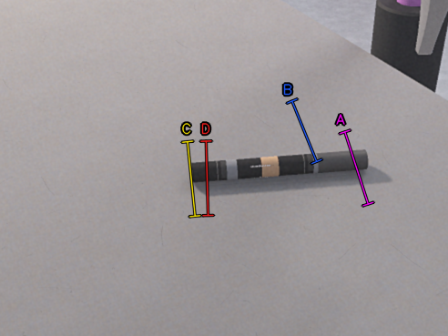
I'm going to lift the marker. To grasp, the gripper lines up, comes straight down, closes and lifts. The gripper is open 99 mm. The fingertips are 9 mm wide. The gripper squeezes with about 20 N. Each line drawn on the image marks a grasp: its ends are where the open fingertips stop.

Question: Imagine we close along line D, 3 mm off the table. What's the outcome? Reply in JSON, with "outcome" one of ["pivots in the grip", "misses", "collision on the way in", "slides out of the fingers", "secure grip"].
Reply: {"outcome": "secure grip"}
